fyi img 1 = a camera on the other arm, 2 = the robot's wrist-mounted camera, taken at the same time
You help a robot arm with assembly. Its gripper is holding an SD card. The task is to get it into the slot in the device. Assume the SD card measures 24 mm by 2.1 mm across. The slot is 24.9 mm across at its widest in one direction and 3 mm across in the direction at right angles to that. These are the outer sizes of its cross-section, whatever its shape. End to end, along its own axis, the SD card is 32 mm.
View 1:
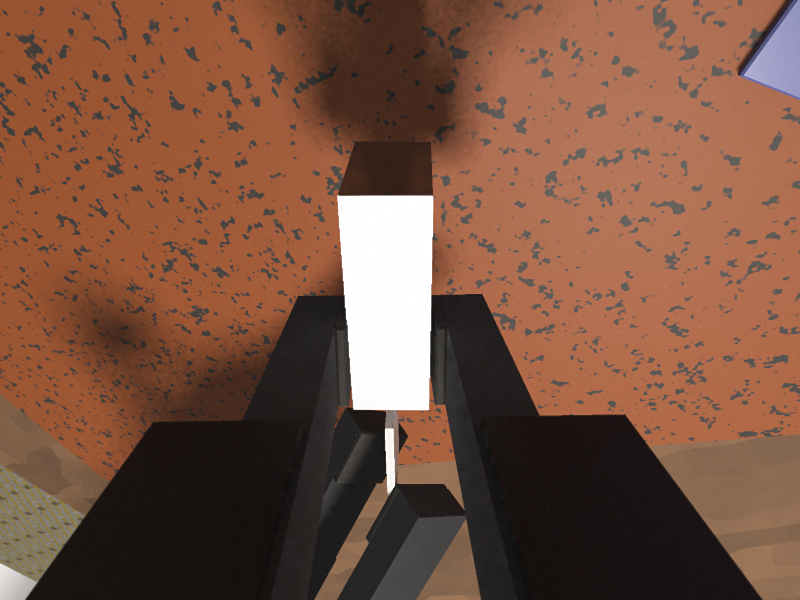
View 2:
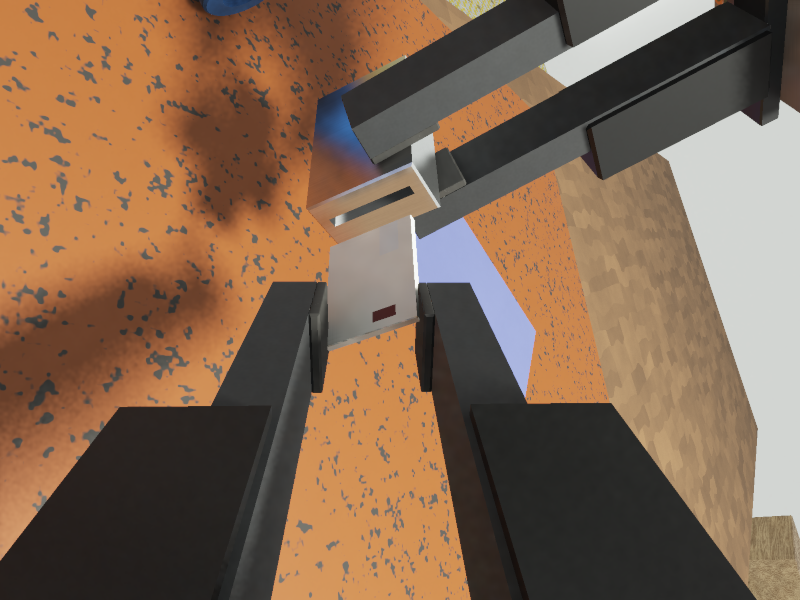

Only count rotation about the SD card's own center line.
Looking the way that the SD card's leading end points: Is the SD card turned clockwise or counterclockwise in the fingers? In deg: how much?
counterclockwise, 30°
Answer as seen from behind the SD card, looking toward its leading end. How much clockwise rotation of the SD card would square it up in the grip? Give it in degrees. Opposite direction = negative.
30
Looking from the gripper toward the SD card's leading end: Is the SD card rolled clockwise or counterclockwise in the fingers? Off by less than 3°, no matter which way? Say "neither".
counterclockwise
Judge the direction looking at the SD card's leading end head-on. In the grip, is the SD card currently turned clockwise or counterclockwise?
clockwise
